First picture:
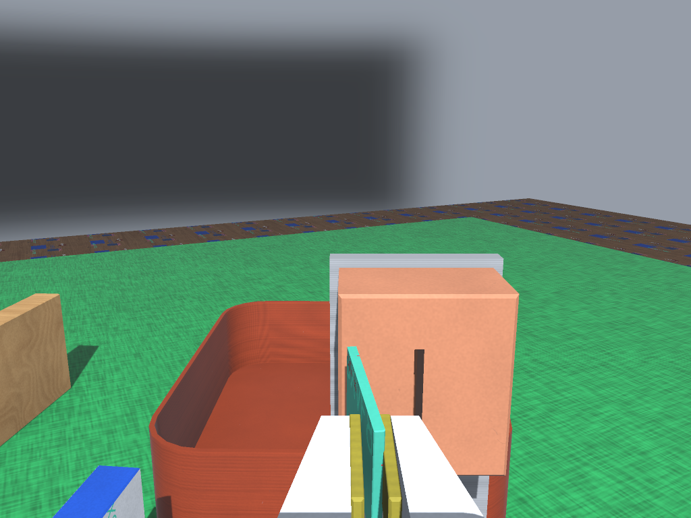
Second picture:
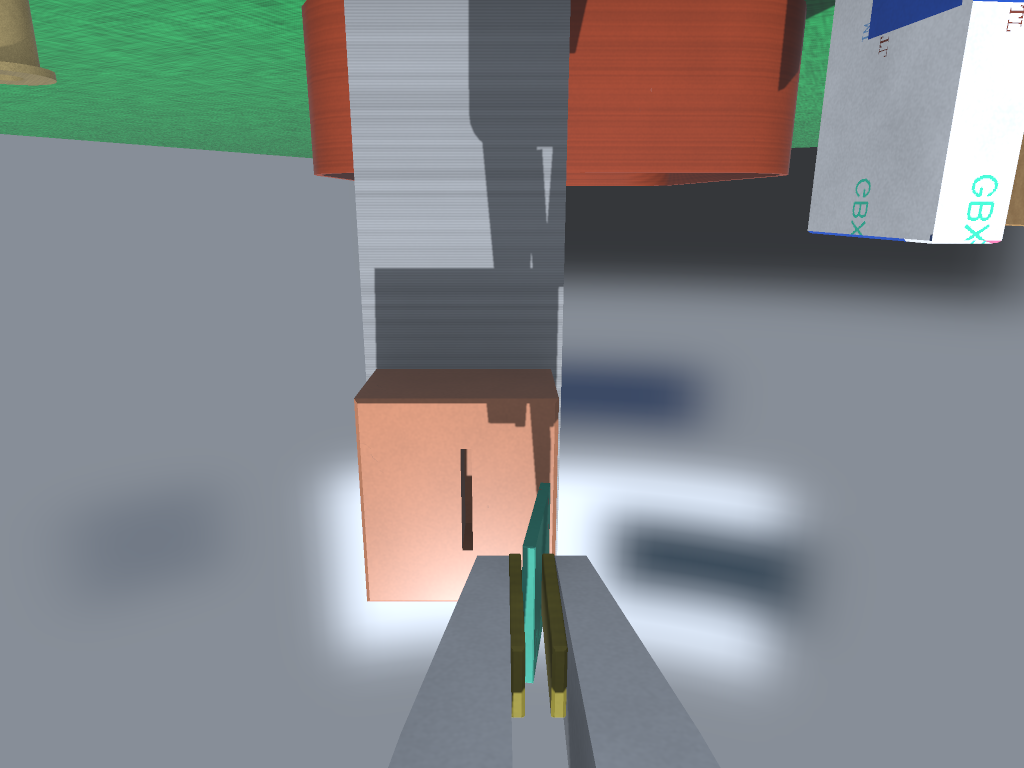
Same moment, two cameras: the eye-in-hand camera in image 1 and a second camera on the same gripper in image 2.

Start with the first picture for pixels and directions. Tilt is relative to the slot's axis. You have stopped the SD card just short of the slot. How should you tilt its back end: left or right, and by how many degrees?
Left, 7°

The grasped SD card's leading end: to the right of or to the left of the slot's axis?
Left

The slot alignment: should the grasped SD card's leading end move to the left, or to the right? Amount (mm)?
15.9 mm right

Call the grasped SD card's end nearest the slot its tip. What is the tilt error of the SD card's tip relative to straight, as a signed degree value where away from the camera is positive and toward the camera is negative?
-7°

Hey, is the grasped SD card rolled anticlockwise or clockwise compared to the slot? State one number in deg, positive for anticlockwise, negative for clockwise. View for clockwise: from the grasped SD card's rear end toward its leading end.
0

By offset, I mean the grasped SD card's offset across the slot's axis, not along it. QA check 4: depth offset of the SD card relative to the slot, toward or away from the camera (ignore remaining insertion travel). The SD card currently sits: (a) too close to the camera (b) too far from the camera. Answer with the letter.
a

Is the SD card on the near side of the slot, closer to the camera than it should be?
Yes
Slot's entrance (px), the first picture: (418, 395)
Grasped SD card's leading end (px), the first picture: (350, 391)
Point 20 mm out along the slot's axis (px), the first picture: (429, 438)
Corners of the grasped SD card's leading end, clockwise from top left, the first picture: (346, 346), (356, 345), (354, 434), (346, 435)
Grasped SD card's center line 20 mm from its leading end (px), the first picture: (366, 445)
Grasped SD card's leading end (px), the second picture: (544, 537)
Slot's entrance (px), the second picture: (466, 500)
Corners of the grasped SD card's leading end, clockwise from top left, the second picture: (540, 482), (550, 482), (548, 590), (538, 589)
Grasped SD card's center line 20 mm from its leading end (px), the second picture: (535, 581)
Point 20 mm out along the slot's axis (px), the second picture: (460, 547)
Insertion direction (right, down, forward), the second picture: [0.00, -0.27, 0.96]
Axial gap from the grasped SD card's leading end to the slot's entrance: 7.6 mm
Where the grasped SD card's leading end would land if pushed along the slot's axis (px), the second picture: (542, 520)
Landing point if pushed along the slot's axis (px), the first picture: (350, 377)

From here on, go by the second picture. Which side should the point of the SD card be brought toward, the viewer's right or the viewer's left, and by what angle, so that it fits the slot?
The viewer's left, 8°

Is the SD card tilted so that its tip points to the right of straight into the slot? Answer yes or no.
yes

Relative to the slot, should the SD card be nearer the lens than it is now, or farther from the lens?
Nearer

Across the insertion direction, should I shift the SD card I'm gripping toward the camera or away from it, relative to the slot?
I should shift it toward the camera.
